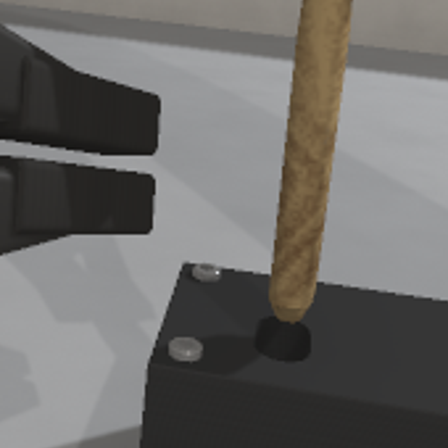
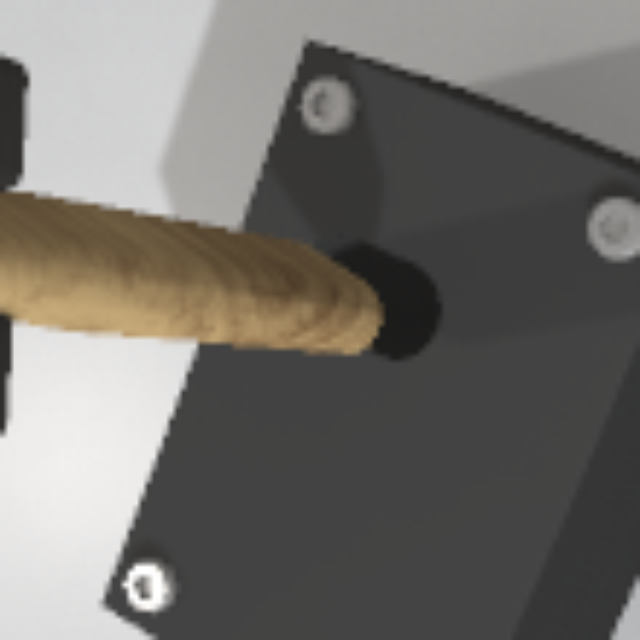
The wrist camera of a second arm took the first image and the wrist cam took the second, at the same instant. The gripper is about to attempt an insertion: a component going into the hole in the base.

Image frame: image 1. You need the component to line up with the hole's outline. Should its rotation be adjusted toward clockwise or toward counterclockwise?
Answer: It should be adjusted toward counterclockwise.
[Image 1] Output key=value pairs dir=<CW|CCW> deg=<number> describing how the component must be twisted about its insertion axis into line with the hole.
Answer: dir=CCW deg=7
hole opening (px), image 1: (282, 338)
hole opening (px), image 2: (367, 296)
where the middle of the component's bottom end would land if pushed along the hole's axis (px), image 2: (363, 300)
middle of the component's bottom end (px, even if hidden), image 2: (338, 299)
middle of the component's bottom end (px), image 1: (290, 311)
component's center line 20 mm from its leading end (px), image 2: (234, 285)
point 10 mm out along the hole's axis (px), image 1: (290, 287)
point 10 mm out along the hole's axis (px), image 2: (320, 293)
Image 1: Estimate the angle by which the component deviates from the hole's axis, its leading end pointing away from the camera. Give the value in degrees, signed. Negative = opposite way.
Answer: 1
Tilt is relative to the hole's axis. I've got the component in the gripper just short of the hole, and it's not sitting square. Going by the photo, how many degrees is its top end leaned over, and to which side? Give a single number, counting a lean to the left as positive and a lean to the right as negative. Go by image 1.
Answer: 2°
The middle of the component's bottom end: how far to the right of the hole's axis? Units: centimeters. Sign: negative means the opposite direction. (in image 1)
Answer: 0.06
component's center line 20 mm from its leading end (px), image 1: (303, 203)
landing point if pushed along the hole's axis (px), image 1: (285, 339)
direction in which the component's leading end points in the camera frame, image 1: [-0.02, 0.92, 0.38]
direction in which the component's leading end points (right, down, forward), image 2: [0.65, 0.01, 0.76]
